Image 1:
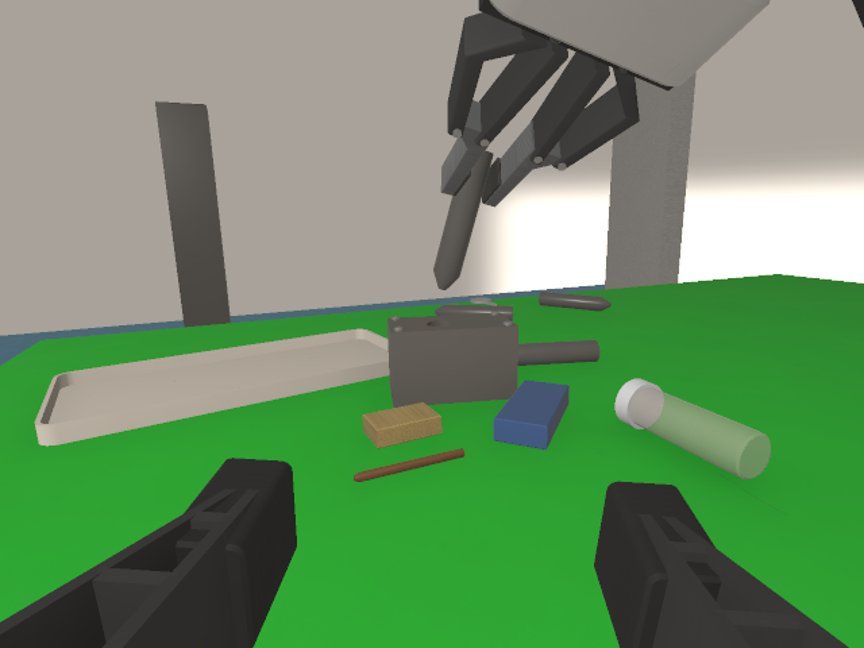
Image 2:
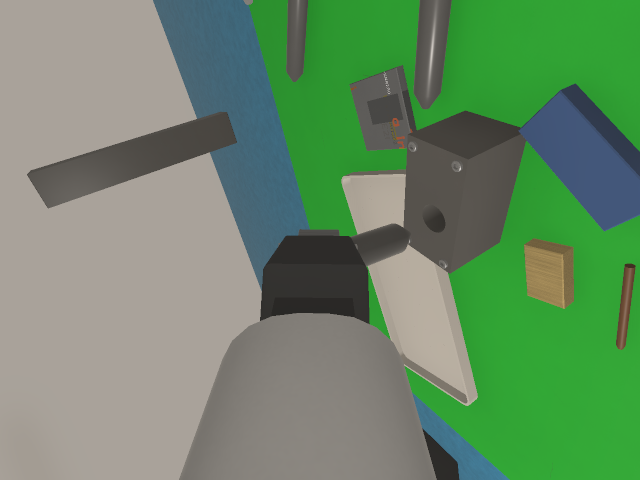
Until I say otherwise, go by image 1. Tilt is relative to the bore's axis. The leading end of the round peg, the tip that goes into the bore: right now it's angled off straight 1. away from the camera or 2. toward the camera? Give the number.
1

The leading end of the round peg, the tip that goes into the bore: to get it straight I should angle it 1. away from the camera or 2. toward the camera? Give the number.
2

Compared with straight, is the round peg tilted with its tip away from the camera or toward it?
It's tilted with its tip away from the camera.

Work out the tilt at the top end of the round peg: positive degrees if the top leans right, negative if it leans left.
+16°

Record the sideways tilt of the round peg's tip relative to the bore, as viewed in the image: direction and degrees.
Left, 16°

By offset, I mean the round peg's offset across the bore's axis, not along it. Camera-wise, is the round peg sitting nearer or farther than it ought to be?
nearer

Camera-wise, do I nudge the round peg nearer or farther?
farther
